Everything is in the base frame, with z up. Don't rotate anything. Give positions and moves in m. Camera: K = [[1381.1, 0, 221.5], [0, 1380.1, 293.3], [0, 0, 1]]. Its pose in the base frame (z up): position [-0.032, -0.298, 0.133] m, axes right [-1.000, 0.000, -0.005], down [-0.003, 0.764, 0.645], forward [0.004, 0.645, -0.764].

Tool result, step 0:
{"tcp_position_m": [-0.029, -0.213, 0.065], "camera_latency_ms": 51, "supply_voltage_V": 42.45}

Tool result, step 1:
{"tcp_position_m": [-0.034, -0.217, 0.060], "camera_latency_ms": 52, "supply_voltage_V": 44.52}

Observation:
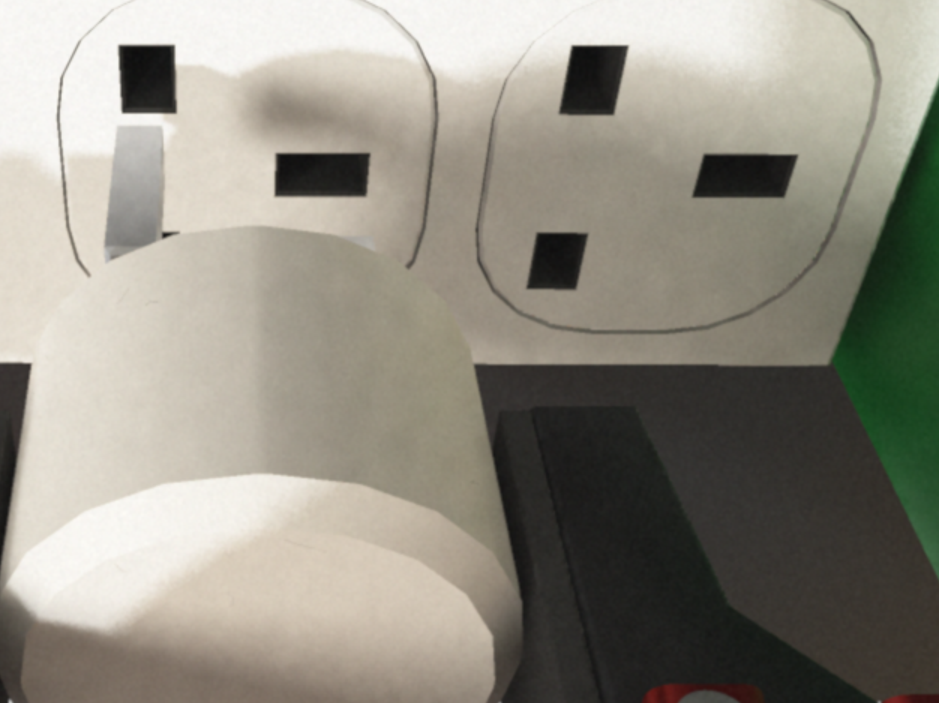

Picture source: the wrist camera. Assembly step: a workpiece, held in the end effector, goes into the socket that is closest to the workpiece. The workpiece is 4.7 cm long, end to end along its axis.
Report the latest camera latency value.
52 ms
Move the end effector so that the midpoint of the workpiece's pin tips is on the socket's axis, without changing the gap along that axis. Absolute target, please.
[-0.034, -0.217, 0.060]
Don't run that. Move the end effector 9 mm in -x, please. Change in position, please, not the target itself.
[-0.009, 0.000, 0.000]
